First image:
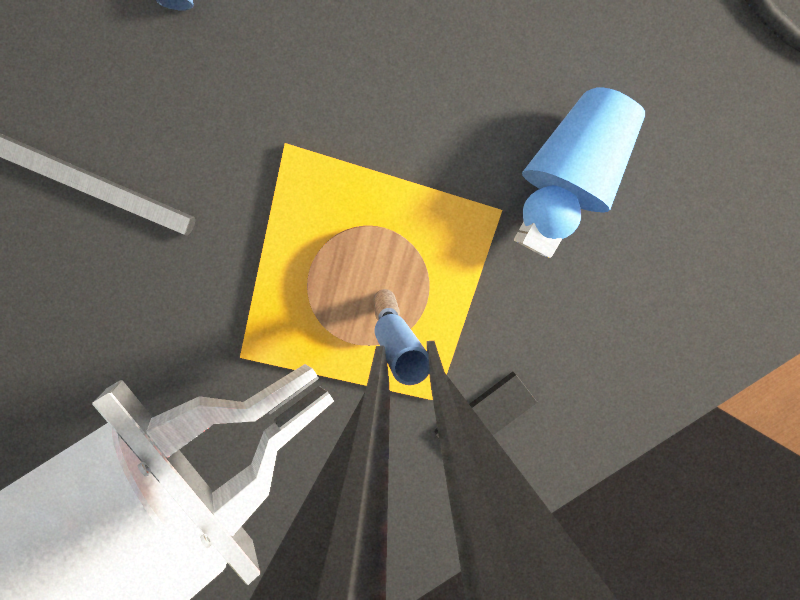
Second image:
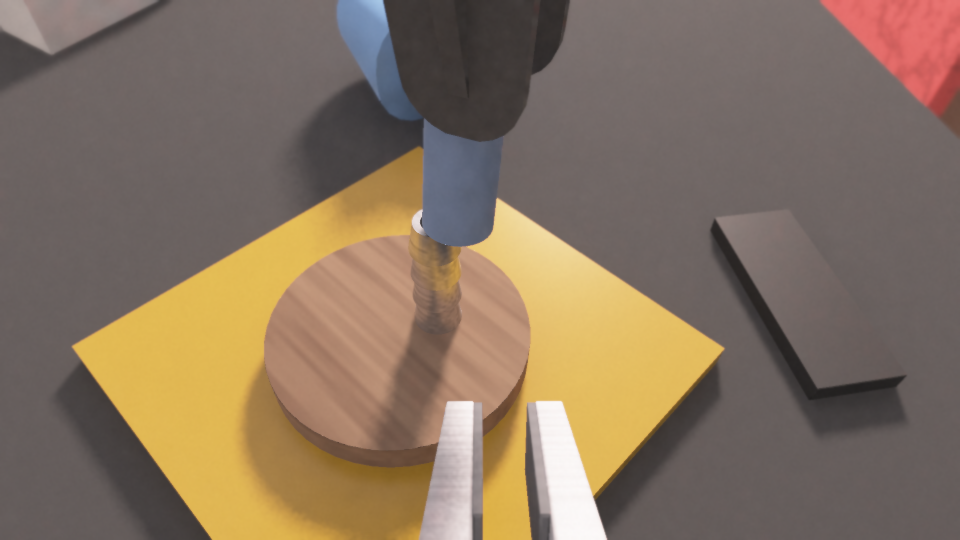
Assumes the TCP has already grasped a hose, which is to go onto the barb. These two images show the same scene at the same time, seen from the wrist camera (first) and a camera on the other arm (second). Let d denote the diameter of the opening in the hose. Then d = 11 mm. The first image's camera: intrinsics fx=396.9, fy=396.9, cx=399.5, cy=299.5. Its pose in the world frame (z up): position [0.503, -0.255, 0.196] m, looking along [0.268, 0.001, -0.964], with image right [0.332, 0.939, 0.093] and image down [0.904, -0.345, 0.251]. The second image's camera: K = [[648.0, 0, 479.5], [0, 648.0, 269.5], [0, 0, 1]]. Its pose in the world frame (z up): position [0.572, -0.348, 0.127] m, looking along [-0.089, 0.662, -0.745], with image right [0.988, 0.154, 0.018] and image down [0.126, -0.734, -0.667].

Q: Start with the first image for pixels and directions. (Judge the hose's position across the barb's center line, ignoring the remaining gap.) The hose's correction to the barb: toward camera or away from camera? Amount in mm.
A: Toward camera, 5 mm.
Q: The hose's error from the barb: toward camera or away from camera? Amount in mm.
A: Away from camera, 5 mm.
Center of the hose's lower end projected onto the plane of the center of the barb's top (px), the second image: (457, 228)
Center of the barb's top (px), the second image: (433, 221)
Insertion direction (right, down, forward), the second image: [-0.02, 0.67, 0.74]
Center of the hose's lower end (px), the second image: (457, 224)
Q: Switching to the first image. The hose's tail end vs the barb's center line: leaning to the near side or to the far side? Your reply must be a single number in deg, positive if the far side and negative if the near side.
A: 1.4
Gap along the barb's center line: 1 mm
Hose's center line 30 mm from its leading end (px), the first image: (406, 357)
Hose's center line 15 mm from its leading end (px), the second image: (462, 156)
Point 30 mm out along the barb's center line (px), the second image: (426, 82)
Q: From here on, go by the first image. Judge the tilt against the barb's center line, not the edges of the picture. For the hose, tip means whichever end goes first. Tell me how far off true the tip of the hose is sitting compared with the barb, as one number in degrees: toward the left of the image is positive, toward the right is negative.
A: 6.5°
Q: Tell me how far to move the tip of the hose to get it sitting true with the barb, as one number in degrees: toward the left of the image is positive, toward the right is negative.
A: -6.5°
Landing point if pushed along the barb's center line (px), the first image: (390, 328)
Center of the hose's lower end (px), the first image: (390, 329)
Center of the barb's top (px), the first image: (388, 317)
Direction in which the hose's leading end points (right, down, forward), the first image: [-0.21, -0.25, 0.95]
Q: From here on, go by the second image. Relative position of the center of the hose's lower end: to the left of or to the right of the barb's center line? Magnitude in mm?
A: Right, 5 mm
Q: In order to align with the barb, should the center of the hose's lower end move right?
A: No
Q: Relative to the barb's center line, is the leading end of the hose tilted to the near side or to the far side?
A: Near side
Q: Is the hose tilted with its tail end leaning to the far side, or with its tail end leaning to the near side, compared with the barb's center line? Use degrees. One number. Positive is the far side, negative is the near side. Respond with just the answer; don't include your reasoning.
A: 5.7
